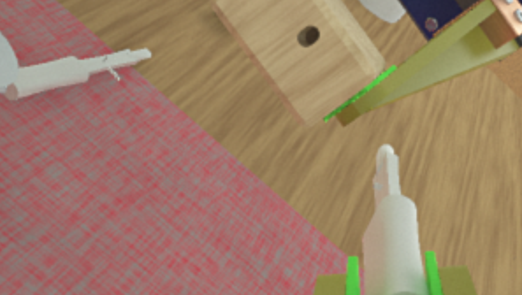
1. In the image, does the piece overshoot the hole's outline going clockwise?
No.
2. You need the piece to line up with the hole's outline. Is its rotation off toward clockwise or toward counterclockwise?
It's off toward counterclockwise.
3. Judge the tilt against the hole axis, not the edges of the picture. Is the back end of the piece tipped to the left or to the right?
right
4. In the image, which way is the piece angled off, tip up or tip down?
Tip up
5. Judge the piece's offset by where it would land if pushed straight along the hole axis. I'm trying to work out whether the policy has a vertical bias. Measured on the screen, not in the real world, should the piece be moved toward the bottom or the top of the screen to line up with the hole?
Top
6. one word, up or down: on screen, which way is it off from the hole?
down
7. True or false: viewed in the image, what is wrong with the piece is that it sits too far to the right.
True
